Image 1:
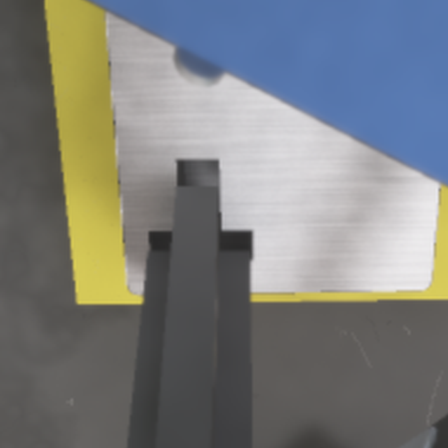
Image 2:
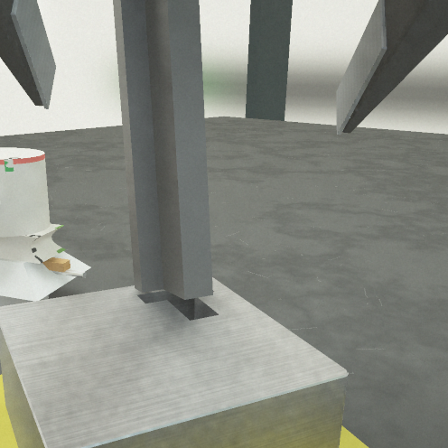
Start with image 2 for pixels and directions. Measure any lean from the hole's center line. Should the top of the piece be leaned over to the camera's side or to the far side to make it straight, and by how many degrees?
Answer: To the camera's side, 9 degrees.
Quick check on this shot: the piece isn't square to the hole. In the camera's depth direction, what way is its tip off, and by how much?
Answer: Toward the camera, 9°
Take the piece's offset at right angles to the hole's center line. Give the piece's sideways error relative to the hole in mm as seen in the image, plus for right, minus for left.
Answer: -1 mm
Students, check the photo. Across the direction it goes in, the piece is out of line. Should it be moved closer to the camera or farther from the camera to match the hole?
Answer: Closer
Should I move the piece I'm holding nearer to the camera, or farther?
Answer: I should move it nearer.
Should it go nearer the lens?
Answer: Yes
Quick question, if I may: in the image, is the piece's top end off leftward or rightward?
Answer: It is off 4° leftward.
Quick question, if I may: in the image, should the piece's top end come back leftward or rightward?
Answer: It should come back 4° rightward.
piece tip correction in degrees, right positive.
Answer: -4
